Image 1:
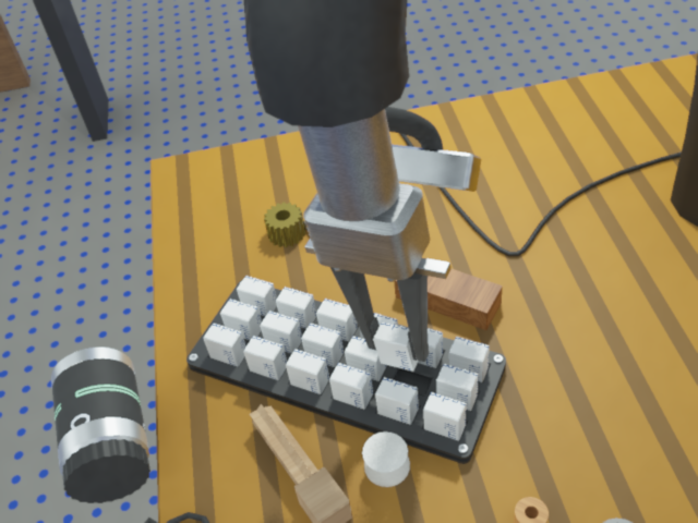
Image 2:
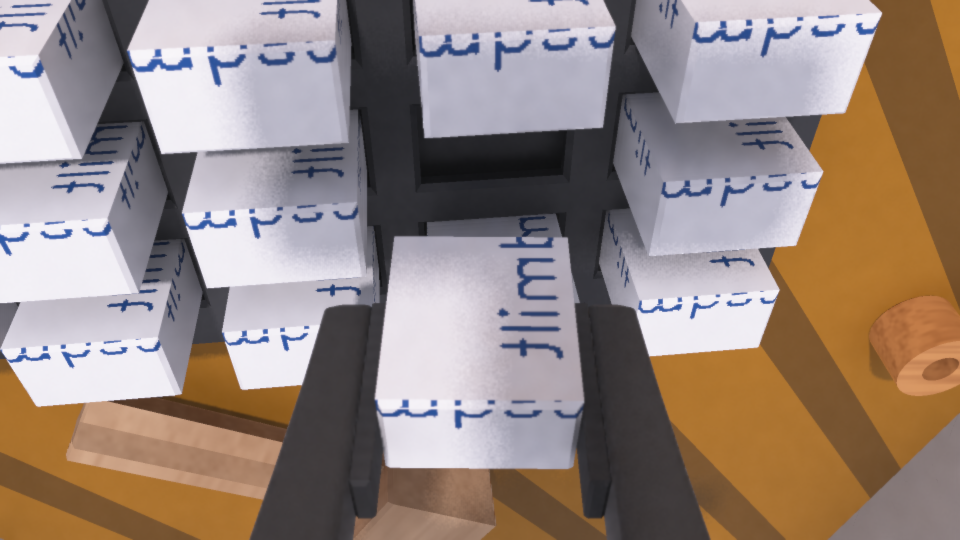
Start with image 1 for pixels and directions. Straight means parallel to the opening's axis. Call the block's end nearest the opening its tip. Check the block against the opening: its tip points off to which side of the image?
Right
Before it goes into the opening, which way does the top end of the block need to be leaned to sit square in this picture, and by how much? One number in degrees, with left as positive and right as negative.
-7°
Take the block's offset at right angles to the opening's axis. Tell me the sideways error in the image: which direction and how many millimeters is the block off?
Left, 5.6 mm
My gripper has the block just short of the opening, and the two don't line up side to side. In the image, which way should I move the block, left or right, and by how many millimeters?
Right, 5.6 mm
